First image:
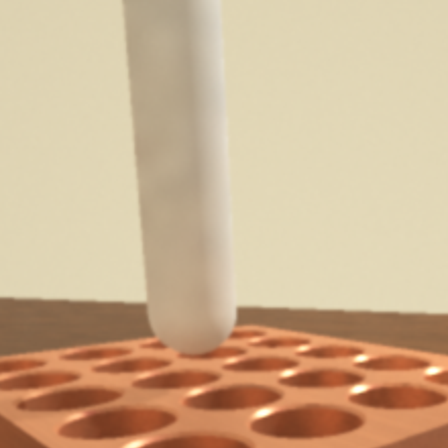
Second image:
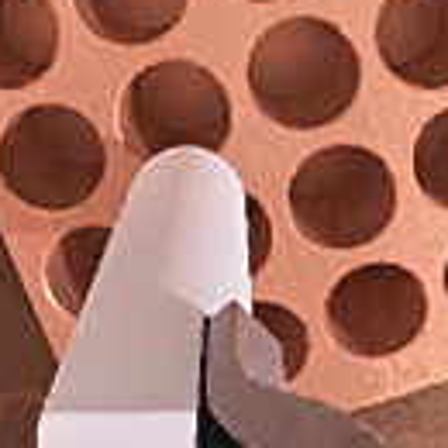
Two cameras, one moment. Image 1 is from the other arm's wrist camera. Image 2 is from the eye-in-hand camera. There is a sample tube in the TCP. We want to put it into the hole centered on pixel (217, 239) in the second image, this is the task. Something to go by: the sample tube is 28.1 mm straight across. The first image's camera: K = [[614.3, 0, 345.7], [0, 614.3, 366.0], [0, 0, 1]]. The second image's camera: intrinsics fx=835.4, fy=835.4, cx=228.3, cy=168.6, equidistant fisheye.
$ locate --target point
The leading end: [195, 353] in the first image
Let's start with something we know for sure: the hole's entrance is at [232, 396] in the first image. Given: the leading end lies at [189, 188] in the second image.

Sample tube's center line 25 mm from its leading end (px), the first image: [190, 277]
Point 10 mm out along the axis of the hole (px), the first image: [230, 364]
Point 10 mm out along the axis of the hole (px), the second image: [217, 252]
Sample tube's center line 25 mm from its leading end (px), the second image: [184, 218]
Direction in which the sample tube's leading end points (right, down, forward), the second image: [0.00, -0.25, 0.97]
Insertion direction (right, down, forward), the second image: [0.00, -0.25, 0.97]
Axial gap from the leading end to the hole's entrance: 11.3 mm
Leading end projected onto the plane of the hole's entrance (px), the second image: [191, 176]
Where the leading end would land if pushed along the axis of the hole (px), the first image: [197, 386]
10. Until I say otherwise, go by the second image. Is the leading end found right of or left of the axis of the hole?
Left
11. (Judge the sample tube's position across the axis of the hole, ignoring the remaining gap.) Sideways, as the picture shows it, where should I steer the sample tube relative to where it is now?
Further right
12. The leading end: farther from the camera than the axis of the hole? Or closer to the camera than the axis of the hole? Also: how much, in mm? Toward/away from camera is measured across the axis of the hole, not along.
17.3 mm closer
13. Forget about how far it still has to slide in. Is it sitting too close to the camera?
Yes
